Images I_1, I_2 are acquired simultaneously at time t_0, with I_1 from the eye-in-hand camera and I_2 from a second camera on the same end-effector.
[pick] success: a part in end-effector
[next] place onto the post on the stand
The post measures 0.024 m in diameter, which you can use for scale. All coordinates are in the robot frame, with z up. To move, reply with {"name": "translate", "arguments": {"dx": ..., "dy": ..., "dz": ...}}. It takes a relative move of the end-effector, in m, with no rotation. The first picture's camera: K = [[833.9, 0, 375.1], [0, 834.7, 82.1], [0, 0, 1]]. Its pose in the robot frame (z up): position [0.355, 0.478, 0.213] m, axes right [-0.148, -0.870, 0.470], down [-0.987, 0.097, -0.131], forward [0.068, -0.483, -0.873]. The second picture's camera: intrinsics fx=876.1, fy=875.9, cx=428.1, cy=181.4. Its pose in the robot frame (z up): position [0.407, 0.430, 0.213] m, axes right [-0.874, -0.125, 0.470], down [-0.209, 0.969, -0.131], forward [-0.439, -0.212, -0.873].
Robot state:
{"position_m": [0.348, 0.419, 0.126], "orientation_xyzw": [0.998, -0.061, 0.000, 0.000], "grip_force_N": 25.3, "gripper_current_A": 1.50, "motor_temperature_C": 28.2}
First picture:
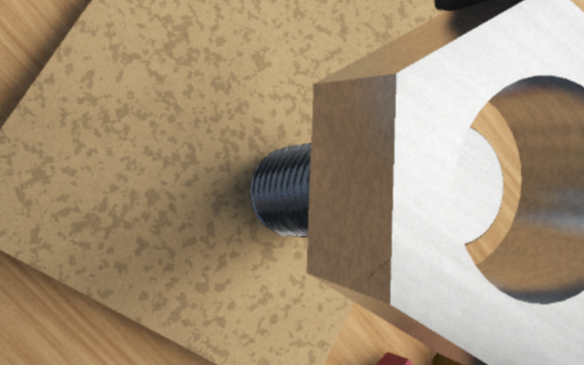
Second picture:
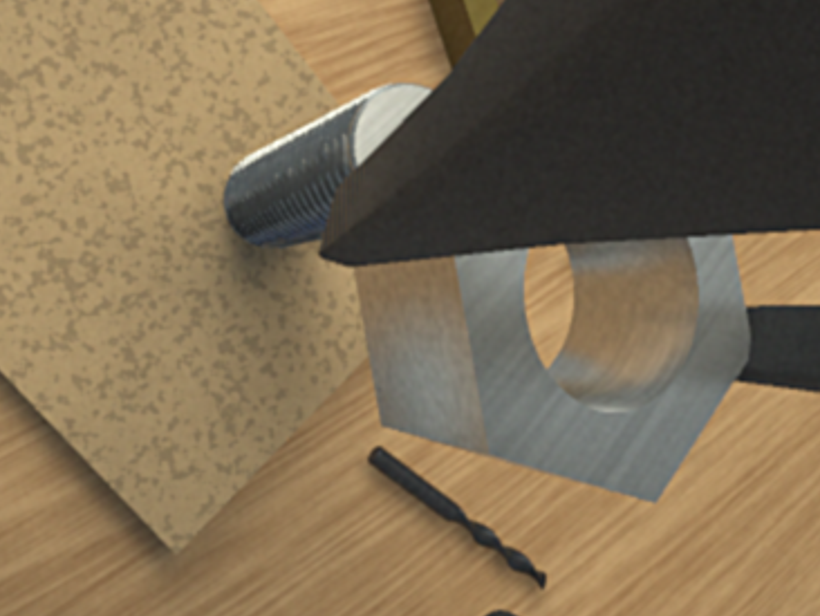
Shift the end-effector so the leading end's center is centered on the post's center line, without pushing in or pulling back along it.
{"name": "translate", "arguments": {"dx": -0.004, "dy": -0.025, "dz": 0.000}}

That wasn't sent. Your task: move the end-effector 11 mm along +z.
{"name": "translate", "arguments": {"dx": 0.000, "dy": 0.000, "dz": 0.011}}
